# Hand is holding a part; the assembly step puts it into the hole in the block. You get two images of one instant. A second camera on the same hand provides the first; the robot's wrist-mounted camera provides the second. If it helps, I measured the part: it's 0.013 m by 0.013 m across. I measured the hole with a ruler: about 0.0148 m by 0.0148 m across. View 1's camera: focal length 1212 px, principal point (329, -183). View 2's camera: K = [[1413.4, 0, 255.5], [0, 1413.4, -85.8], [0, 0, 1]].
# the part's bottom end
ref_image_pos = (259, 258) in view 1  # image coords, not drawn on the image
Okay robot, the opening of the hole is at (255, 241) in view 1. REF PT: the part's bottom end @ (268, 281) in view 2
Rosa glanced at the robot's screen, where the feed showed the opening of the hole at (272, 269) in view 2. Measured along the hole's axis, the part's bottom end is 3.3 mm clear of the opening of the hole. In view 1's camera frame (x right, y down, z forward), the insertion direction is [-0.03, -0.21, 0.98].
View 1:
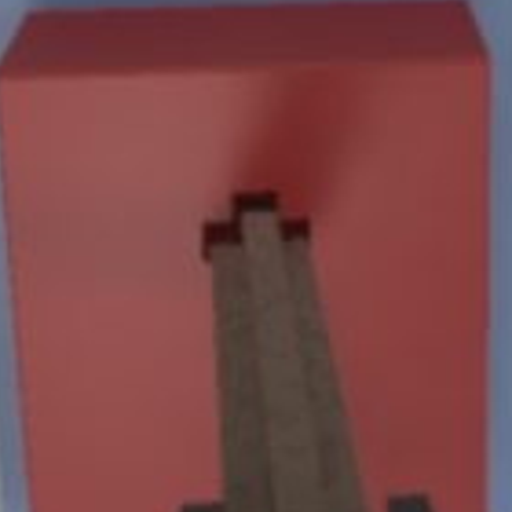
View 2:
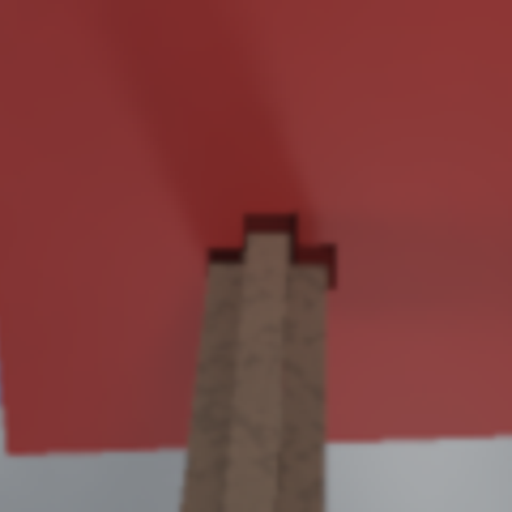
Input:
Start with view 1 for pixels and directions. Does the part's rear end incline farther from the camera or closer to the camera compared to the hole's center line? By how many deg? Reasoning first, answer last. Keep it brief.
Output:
If it were straight, the part would be seen about 32° from end-on
It's seen about 27° from end-on
Its rear end leans 32 - 27 = 5° closer to the camera, so its tip points farther from the camera
Answer: 5° closer
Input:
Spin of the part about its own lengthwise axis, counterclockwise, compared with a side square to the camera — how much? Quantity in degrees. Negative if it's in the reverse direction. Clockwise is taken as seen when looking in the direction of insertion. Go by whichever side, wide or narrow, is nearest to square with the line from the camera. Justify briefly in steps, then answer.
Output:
Across its tip, its midline runs from (210, 262) to (308, 255)
Square to the camera, that would run from (211, 267) to (307, 250)
So it's rolled about 6° clockwise
Answer: -6
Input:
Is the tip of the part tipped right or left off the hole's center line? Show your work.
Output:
Tip at (259, 258)
30 mm back along its center line: (277, 388)
If it were straight, that would be at (253, 414)
The difference has a component of 22.3 px right
At about 9.17 px/mm, that's 22.3 / 9.17 = 2.4 mm
Its rear end leans asin(2.4 / 30) = 5° that way, so its tip points left
Answer: left
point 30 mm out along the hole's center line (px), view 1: (249, 389)
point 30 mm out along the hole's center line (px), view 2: (287, 454)
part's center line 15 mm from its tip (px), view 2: (262, 380)
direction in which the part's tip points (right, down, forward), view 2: [0.05, -0.43, 0.90]
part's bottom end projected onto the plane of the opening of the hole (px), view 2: (267, 264)
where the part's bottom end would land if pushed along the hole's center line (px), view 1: (260, 245)
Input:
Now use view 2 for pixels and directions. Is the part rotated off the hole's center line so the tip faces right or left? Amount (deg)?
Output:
5° right
